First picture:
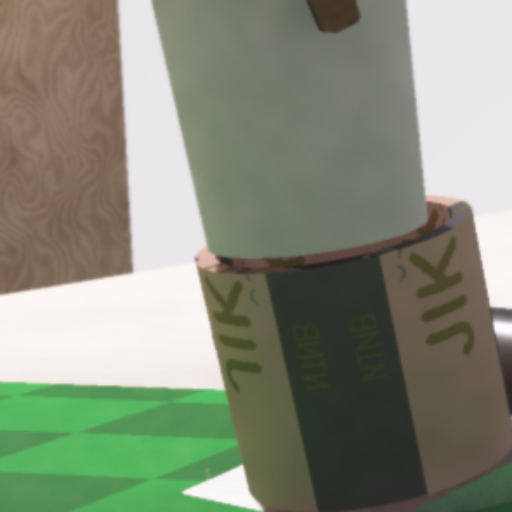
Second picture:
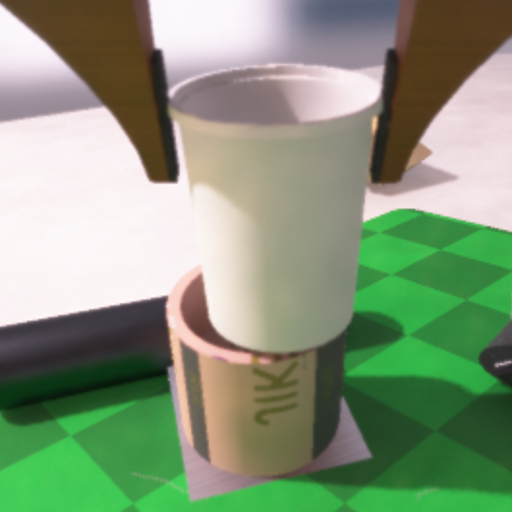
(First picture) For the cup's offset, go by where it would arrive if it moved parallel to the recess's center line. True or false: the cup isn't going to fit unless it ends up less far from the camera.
False
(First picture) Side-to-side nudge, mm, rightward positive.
2 mm
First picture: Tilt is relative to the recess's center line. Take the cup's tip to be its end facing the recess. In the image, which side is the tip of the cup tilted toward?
Left
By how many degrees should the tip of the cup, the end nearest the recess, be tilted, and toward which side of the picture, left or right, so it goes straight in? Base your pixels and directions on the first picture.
3° to the right
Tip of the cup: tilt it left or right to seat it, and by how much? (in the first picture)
Right by 3°
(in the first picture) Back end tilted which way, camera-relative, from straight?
Away from the camera.
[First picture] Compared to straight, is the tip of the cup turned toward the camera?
Yes
